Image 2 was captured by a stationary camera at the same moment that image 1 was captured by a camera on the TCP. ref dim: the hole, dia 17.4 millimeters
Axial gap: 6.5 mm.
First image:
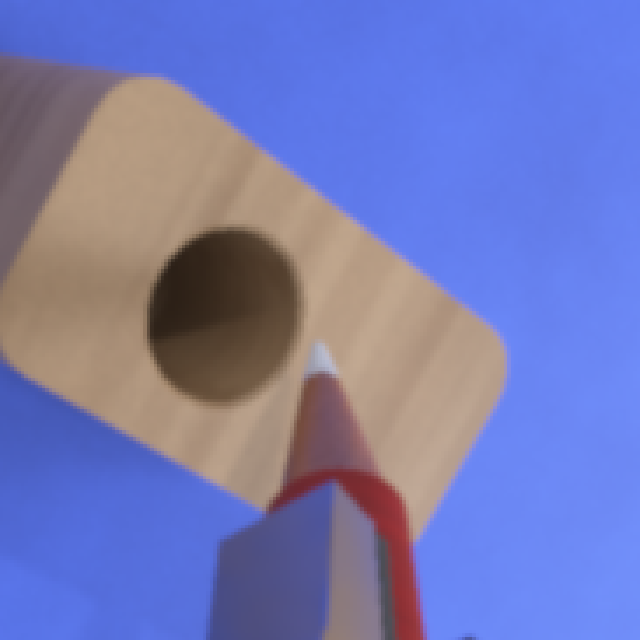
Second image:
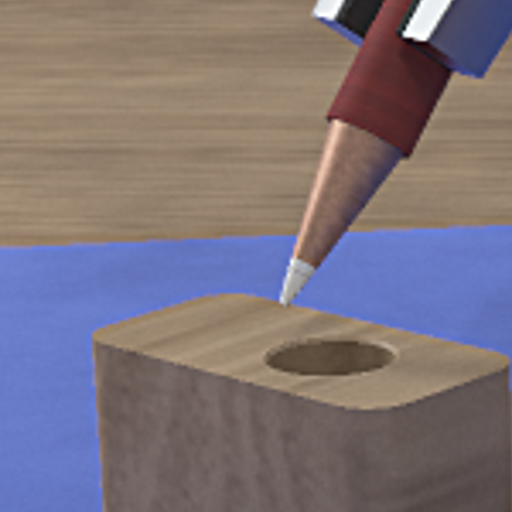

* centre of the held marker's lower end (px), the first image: (317,347)
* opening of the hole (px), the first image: (226,318)
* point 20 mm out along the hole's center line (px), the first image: (332,360)
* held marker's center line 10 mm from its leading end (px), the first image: (324,410)
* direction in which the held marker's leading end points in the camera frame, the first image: [-0.04, -0.76, 0.65]
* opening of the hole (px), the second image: (331,355)
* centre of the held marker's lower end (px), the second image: (283,305)
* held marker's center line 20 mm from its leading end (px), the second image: (348,175)
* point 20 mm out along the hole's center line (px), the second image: (325,213)
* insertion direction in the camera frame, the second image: [0.07, 0.96, 0.26]
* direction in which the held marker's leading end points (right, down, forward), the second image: [-0.45, 0.89, -0.02]
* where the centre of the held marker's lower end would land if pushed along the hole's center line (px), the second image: (285,350)
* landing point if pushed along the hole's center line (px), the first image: (284,334)
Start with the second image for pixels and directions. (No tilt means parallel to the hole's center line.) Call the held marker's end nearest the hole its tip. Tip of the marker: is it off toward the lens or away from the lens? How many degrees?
Toward the lens, 20°
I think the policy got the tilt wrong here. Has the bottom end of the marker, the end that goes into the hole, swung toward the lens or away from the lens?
toward
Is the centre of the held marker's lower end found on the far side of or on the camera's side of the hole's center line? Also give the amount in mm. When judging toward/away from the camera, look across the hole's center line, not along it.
3.5 mm to the far side
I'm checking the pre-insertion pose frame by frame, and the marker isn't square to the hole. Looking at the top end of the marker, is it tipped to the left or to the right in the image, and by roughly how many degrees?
To the right, about 29°
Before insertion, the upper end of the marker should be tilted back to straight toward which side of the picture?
Left
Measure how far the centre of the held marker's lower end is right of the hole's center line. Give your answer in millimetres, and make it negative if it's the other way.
-6.2
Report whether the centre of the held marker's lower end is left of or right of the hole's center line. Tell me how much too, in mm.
6.2 mm left
